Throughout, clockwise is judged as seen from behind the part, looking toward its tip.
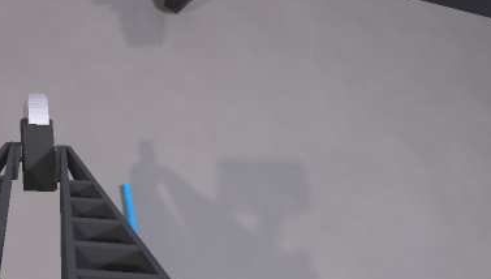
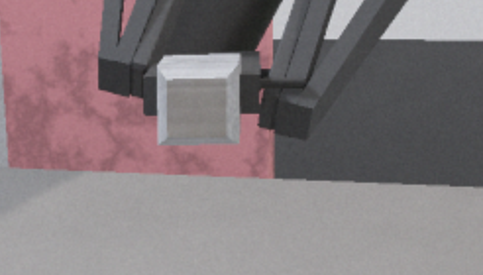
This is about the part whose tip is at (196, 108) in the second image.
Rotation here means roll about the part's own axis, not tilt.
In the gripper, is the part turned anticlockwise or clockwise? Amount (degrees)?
clockwise, 14°

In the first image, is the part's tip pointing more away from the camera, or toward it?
away
